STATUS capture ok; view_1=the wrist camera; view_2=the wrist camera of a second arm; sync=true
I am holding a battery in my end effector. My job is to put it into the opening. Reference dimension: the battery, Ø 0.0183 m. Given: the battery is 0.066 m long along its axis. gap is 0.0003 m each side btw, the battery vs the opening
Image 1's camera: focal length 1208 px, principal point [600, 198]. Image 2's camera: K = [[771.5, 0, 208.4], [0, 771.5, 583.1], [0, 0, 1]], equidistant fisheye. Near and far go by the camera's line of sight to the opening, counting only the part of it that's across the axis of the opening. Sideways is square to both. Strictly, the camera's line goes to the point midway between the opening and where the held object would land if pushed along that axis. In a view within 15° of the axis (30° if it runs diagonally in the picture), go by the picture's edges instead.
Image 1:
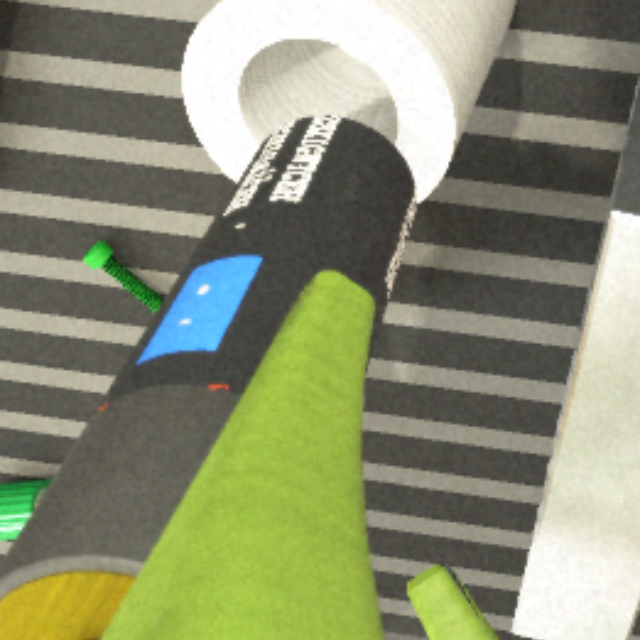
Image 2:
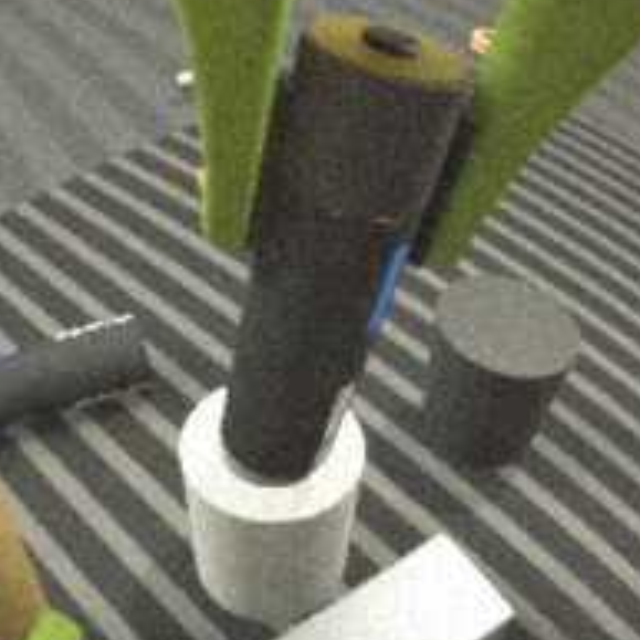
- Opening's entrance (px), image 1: [318, 111]
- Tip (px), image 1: [333, 191]
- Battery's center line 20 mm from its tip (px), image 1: [290, 287]
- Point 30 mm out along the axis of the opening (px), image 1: [215, 273]
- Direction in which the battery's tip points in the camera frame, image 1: [0.01, -0.46, 0.89]
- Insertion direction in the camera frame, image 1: [0.13, -0.56, 0.82]
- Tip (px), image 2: [275, 434]
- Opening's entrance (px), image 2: [272, 444]
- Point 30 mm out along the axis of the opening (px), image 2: [273, 314]
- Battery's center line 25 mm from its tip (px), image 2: [310, 318]
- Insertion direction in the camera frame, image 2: [0.06, 0.48, 0.88]
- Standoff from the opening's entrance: 10 mm
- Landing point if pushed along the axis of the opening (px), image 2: [275, 471]
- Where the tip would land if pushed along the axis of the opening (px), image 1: [360, 143]

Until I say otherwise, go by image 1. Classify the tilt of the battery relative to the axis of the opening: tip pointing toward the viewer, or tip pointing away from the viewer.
Away

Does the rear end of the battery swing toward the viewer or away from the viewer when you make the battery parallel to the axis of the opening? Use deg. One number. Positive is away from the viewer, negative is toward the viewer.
10

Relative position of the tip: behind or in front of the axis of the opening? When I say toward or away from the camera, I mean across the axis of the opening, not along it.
Behind

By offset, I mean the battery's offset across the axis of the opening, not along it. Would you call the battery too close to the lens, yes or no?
No

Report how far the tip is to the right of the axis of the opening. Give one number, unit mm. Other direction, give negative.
6

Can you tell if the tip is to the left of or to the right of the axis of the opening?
Right

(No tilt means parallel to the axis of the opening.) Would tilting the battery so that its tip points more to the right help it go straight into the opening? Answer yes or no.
yes

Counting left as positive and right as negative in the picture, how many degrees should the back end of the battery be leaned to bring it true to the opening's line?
2°

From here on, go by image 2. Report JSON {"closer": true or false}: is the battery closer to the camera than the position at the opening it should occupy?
{"closer": true}

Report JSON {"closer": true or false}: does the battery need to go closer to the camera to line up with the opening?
{"closer": false}
